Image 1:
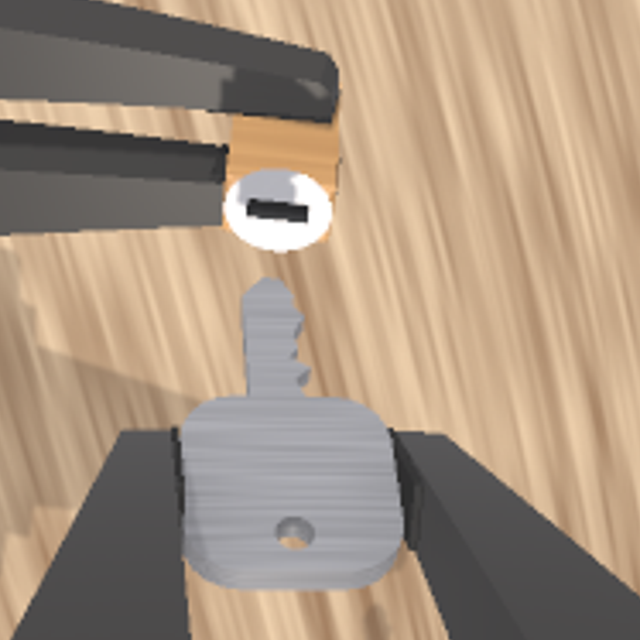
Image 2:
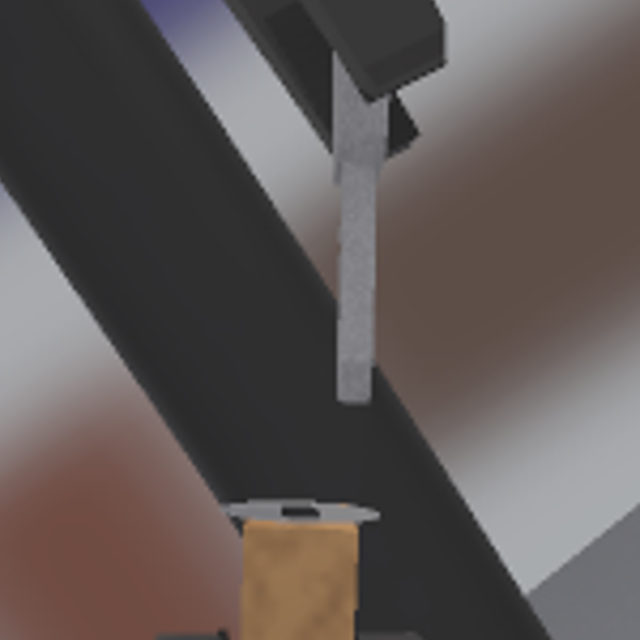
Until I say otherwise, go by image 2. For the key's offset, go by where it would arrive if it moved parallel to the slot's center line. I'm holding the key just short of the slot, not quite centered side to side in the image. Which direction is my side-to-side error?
Rightward.
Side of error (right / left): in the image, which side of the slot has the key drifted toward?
Right
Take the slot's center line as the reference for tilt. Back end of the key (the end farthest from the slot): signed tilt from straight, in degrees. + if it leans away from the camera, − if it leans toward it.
8°
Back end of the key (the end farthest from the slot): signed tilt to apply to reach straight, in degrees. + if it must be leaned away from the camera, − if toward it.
-8°
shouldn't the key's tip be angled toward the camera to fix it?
no
